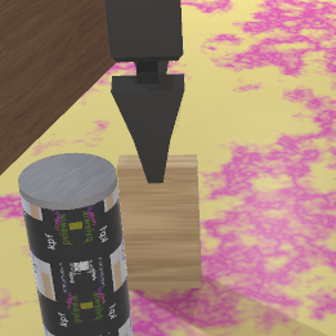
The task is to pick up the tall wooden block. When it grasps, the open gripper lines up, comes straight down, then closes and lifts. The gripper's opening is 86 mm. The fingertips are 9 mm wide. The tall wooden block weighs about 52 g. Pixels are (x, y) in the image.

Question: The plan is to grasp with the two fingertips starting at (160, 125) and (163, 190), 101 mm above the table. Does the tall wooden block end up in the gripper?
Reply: No
